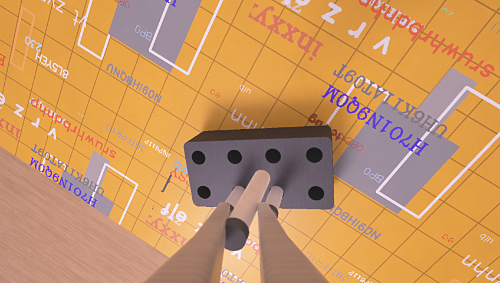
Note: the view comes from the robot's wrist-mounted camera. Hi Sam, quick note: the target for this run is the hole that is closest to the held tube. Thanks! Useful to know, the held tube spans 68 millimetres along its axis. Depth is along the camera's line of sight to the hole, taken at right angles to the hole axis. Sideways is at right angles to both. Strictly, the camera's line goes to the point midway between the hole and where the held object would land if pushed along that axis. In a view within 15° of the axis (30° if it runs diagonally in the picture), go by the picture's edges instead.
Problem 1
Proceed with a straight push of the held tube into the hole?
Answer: No. Move the held tube 1 mm away from the camera. Then slide it straight in.
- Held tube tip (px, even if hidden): (262, 177)
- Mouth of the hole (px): (273, 156)
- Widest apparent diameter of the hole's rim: 16 px
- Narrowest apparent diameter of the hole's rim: 15 px
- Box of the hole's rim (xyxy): [265, 148, 280, 163]
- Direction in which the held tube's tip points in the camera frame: [0.23, -0.28, 0.93]
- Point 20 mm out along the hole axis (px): (268, 165)
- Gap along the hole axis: 43 mm
